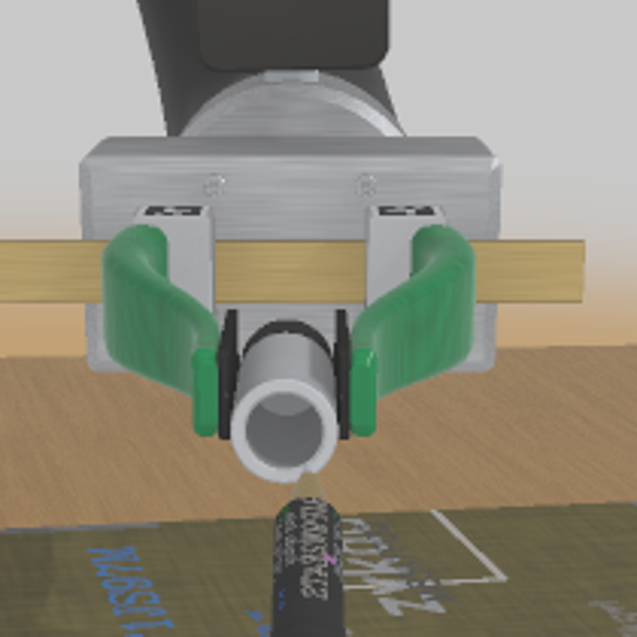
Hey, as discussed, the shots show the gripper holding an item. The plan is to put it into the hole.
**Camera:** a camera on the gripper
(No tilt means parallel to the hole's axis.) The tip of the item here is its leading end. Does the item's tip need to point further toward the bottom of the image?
Yes
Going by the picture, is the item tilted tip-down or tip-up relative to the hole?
tip-up
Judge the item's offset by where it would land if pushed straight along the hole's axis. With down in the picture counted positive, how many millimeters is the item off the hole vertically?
-1.4 mm
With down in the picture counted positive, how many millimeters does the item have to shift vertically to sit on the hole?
1.4 mm
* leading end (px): [308, 465]
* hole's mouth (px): [284, 432]
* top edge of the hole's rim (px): [283, 394]
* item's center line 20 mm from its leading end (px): [308, 529]
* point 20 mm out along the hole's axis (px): [282, 466]
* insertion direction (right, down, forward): [0.00, -0.33, 0.94]
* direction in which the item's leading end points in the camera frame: [0.00, -0.50, 0.87]
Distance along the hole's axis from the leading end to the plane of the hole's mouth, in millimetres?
Unclear when looking along the axis: probably 3 to 33 mm. A look from the side would help.
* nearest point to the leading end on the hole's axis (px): [282, 474]
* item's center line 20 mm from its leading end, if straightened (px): [308, 504]
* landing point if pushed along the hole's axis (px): [308, 423]
